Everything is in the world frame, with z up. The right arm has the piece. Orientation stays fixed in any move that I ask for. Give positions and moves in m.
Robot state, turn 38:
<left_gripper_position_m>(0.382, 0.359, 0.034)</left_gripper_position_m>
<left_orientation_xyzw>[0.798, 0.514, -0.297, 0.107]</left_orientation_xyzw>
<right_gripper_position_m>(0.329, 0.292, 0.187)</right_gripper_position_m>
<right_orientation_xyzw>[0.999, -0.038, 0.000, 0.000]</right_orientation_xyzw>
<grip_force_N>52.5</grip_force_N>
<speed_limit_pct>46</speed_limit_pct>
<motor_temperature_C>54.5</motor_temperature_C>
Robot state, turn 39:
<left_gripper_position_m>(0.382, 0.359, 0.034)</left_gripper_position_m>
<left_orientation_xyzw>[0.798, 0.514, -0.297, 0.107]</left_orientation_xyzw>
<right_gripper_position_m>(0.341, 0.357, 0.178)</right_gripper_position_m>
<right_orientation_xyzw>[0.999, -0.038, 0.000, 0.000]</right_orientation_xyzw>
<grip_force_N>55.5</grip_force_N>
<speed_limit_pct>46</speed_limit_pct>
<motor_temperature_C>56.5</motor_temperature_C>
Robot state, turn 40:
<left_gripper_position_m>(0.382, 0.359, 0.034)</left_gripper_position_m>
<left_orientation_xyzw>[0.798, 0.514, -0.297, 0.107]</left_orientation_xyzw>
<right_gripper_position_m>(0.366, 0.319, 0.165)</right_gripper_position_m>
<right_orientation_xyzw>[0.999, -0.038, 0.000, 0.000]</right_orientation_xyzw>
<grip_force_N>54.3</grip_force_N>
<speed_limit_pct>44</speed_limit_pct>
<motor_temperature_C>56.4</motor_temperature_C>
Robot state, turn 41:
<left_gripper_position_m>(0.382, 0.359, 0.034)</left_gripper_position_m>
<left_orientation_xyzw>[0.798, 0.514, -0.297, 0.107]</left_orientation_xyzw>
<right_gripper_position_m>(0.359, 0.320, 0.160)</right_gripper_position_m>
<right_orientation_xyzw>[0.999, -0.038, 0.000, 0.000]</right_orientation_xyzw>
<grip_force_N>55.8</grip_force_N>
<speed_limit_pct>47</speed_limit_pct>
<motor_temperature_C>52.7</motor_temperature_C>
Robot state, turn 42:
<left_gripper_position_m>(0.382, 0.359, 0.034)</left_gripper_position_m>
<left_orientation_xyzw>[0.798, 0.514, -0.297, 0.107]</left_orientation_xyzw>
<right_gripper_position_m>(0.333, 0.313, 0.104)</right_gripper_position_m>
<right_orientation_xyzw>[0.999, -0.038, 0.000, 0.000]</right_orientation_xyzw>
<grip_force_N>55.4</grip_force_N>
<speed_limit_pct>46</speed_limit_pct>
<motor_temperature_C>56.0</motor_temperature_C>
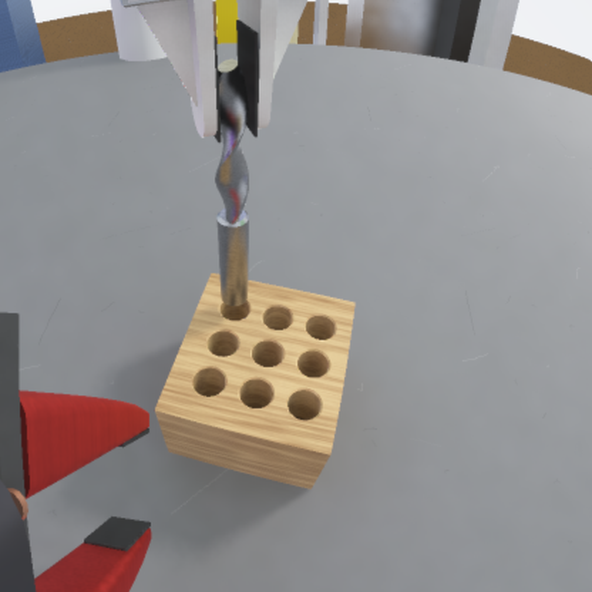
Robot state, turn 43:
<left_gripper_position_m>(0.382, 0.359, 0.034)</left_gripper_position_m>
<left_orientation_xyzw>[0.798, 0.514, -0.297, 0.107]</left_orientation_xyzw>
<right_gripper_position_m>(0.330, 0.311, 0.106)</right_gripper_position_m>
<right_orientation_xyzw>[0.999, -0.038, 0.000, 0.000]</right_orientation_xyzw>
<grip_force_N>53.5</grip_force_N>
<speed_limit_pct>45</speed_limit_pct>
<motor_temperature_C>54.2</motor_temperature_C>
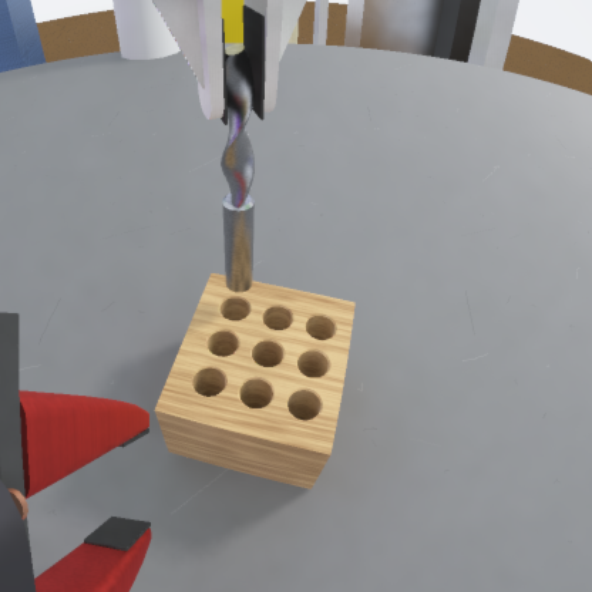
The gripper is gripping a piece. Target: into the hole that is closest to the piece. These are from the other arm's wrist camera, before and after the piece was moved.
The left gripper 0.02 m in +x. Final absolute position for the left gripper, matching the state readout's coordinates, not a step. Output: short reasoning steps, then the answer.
Now at (0.382, 0.359, 0.034)
Move by (0.020, 0.000, 0.000)
x: 0.382 + 0.020 = 0.402
y: 0.359 + 0.000 = 0.359
z: 0.034 + 0.000 = 0.034
=> (0.402, 0.359, 0.034)
